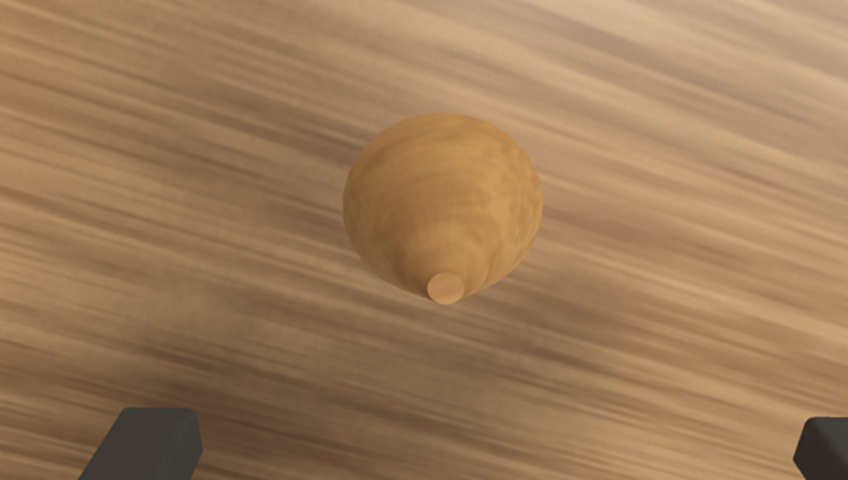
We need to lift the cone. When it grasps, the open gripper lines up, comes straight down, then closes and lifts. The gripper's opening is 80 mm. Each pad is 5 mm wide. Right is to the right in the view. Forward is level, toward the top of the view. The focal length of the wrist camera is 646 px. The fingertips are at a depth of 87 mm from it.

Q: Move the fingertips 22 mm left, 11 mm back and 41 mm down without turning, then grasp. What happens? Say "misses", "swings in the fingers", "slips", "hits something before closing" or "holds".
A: misses

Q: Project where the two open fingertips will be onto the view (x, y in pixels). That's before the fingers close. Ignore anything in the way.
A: (164, 328) and (565, 333)

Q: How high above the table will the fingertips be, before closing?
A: 30 mm
